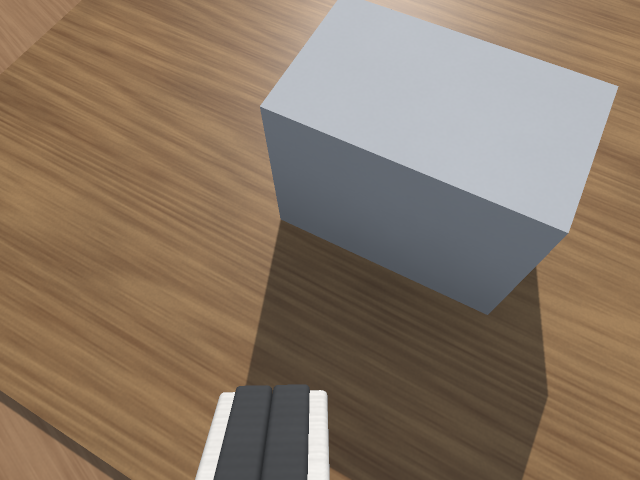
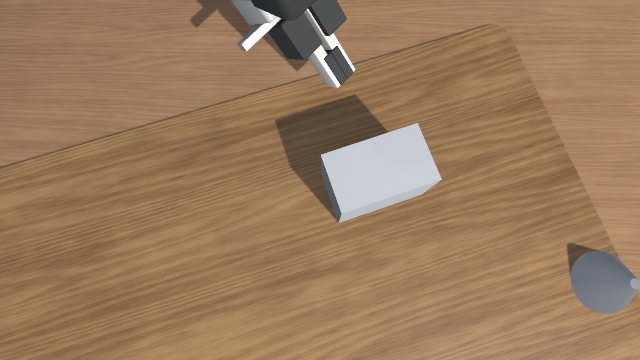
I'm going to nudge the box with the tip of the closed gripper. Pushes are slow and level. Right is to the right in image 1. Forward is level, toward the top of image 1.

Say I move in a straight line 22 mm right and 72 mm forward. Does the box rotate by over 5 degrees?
Yes

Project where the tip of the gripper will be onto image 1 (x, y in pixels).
[371, 127]

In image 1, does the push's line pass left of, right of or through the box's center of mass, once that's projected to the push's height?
Left of it

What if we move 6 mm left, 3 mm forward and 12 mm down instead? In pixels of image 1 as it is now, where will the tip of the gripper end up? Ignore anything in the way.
[254, 414]

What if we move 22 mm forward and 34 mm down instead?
[290, 351]

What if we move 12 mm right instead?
[335, 423]
